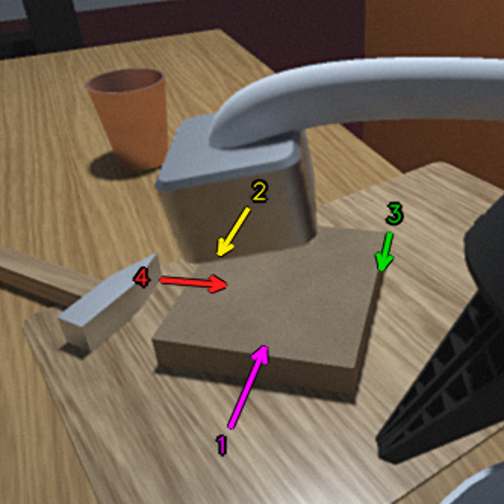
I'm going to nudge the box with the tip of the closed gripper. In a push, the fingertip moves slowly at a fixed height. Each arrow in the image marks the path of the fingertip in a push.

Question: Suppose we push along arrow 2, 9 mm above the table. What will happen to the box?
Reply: It slides, and turns counterclockwise by about 15° (seen from above).
